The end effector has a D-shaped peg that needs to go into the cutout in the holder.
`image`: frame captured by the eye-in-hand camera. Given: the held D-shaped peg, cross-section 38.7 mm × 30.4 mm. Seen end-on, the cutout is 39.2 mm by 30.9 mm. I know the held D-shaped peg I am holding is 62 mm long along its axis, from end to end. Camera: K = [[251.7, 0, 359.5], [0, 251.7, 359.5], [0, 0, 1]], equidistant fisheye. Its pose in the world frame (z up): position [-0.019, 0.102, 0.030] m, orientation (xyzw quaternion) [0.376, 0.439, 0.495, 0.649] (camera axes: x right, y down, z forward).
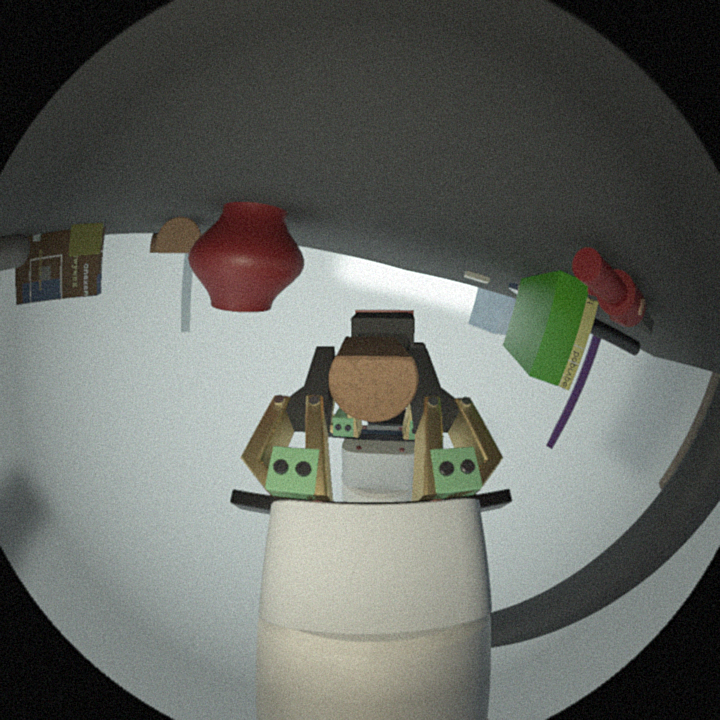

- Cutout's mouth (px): [382, 349]
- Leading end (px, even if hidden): [369, 352]
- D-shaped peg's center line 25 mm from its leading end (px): [371, 361]
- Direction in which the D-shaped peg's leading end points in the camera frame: [0.01, -0.23, 0.97]
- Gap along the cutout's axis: 9 mm
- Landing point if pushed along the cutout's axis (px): [370, 349]
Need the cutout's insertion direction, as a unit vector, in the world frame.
[1.00, 0.00, -0.01]
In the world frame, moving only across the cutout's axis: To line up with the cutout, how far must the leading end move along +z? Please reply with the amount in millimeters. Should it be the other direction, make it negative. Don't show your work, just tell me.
-2
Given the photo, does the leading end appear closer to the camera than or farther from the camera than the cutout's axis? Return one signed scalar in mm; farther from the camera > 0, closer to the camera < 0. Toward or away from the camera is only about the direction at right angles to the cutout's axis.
2
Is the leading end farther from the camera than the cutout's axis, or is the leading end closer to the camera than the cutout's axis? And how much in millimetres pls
2 mm farther
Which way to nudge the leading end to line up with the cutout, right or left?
Right
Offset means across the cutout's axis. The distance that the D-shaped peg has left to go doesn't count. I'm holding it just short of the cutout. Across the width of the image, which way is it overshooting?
To the left.
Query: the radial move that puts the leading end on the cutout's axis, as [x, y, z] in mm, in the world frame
[0.0, 7.9, -1.7]
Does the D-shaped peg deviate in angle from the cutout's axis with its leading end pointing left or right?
Left
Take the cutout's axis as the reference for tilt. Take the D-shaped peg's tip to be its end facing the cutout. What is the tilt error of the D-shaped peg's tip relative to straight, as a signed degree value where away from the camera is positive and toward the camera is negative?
+7°
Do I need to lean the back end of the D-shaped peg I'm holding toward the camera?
No.
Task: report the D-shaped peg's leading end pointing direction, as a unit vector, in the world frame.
[0.99, -0.10, 0.11]
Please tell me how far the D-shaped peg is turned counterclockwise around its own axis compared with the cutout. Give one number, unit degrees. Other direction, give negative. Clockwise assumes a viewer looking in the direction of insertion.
-2
